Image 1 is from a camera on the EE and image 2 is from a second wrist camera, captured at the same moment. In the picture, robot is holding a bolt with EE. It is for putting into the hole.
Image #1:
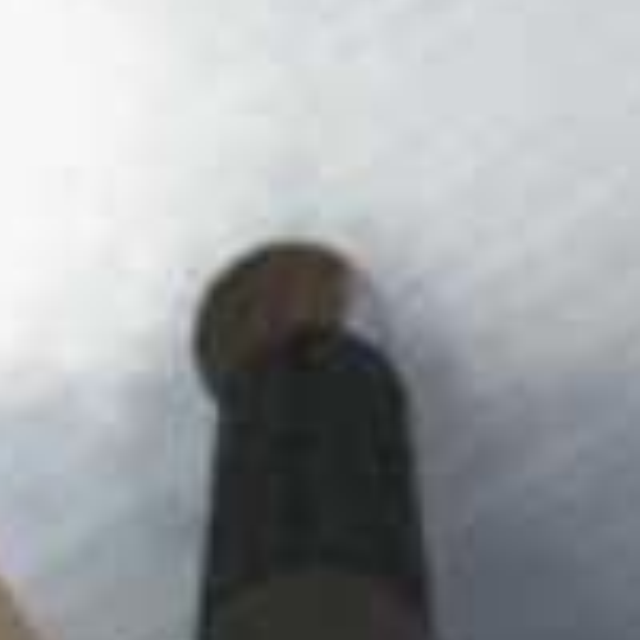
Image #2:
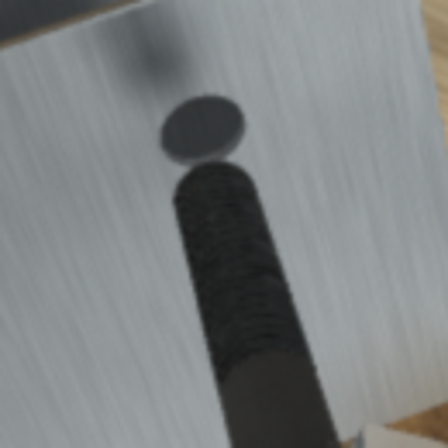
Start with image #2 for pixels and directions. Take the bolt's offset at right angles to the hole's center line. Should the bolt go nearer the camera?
No
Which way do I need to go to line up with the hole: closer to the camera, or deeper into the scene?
Deeper into the scene.
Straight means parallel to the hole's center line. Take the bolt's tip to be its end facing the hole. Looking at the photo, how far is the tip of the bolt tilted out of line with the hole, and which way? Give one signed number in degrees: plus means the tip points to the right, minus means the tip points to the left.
4°
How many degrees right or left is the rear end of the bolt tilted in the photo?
4° left.
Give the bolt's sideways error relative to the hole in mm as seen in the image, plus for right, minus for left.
-1.7 mm
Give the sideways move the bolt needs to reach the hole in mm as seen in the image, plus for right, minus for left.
+1.7 mm
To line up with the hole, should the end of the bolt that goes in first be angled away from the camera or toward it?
toward
